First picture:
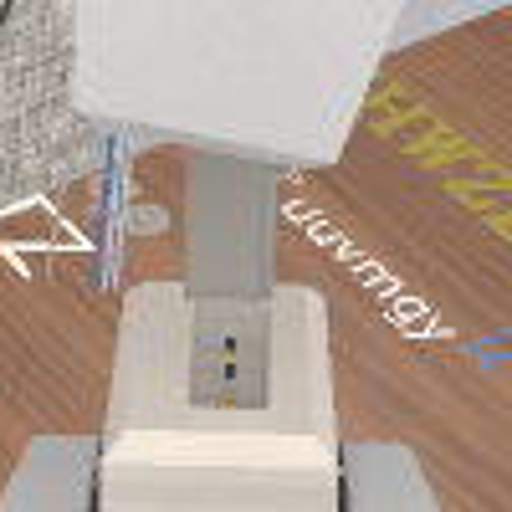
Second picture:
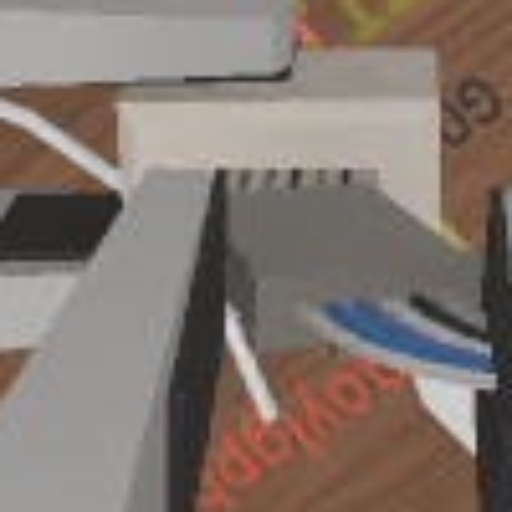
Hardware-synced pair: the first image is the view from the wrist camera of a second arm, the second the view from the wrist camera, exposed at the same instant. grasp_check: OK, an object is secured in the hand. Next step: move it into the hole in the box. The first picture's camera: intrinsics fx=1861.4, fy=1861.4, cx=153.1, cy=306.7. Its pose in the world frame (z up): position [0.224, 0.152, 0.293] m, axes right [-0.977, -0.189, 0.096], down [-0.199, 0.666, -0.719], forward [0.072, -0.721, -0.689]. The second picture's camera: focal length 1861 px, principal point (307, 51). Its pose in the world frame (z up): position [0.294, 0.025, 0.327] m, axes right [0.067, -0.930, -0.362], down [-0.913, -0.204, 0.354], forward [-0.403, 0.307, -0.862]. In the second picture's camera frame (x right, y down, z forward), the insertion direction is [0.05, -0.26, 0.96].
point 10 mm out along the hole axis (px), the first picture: (233, 205)
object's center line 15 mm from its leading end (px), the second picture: (355, 286)
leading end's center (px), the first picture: (231, 299)
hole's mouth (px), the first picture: (230, 352)
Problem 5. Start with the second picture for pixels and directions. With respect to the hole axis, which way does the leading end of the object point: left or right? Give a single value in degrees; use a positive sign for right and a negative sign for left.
-23
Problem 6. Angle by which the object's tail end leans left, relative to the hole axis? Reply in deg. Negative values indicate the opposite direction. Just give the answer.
-23
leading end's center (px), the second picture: (276, 217)
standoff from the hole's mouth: 3.6 mm
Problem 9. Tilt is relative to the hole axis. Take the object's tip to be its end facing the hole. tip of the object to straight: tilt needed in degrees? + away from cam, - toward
-5°
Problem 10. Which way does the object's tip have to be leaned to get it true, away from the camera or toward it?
Toward
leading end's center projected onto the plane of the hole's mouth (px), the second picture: (279, 200)
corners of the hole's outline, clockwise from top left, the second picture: (175, 170), (379, 168), (381, 229), (178, 232)
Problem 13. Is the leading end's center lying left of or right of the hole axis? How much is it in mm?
right, 0.1 mm
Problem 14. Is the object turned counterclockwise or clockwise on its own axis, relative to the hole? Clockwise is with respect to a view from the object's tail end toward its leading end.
clockwise
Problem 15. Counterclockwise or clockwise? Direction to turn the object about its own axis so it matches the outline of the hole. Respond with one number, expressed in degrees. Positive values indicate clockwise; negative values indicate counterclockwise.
-5
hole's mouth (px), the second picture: (278, 200)
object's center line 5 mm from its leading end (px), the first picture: (232, 220)
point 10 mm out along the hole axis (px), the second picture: (269, 248)
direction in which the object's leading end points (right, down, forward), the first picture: [-0.02, 1.00, 0.01]
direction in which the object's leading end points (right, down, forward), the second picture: [-0.36, -0.23, 0.90]
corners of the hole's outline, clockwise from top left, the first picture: (194, 301), (267, 302), (270, 409), (187, 407)
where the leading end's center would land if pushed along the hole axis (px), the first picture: (229, 351)
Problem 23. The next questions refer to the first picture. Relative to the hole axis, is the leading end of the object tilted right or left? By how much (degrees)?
0°
